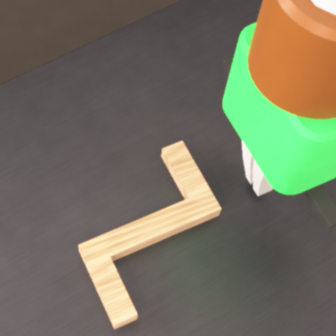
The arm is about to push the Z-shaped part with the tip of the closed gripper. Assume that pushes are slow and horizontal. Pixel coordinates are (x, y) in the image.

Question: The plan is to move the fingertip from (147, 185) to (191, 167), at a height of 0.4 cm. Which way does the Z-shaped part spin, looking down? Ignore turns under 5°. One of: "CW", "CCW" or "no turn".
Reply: CW

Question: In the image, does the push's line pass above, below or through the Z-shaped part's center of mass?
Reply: Above it

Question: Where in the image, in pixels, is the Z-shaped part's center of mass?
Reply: (150, 229)

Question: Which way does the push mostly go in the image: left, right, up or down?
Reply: right
